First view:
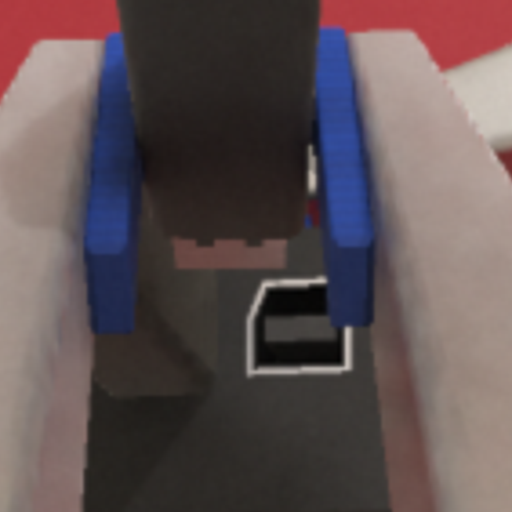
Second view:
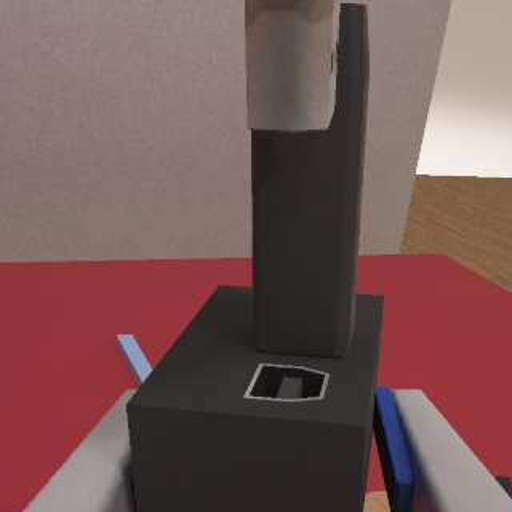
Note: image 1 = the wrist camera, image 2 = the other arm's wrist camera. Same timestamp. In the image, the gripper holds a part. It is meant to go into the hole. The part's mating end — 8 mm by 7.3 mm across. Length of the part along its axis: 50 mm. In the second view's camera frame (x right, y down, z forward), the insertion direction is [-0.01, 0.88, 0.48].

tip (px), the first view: [231, 223]
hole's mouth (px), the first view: [298, 325]
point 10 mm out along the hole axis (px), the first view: [277, 293]
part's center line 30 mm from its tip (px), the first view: [224, 37]
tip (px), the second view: [293, 118]
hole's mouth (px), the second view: [289, 383]
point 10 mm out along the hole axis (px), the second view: [290, 299]
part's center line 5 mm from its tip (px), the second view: [294, 62]
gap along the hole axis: 28 mm
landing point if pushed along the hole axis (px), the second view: [288, 383]
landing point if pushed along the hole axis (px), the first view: [298, 326]
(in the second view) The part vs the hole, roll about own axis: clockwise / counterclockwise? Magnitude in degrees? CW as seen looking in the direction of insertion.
0 degrees
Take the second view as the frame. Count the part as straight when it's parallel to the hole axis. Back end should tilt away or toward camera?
away
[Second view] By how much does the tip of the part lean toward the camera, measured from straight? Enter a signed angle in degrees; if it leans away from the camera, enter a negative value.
-12°
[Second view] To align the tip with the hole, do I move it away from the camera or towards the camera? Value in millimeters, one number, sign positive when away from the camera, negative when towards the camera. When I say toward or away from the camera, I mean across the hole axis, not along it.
0
